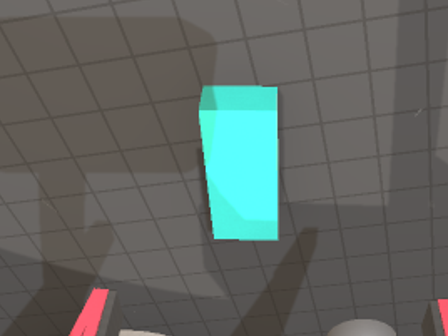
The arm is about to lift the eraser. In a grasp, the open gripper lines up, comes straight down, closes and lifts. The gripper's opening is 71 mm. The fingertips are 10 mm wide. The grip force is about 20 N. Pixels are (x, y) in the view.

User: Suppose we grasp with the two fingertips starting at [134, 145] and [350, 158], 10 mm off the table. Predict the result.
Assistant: It's held firmly, and lifts cleanly.
